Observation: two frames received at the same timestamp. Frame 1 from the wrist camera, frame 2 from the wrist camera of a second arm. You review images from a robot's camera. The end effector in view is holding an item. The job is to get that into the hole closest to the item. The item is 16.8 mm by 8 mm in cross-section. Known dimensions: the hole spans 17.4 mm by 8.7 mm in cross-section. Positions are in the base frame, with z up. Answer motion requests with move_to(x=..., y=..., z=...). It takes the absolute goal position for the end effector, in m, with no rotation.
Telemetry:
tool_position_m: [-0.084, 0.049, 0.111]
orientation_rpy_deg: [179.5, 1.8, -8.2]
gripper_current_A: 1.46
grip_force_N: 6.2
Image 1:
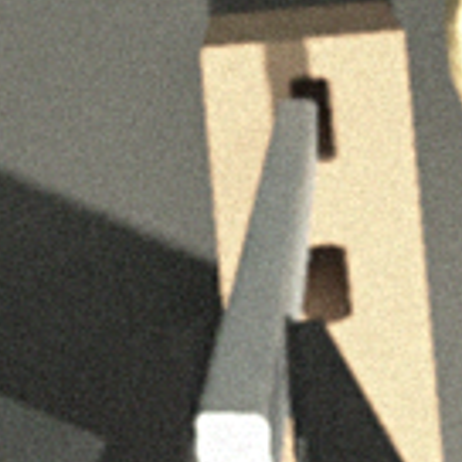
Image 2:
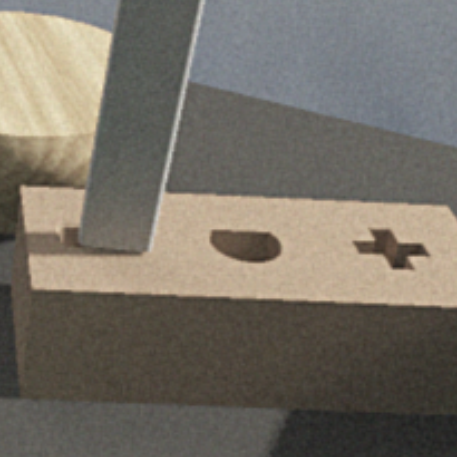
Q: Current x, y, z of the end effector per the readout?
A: [-0.084, 0.049, 0.111]
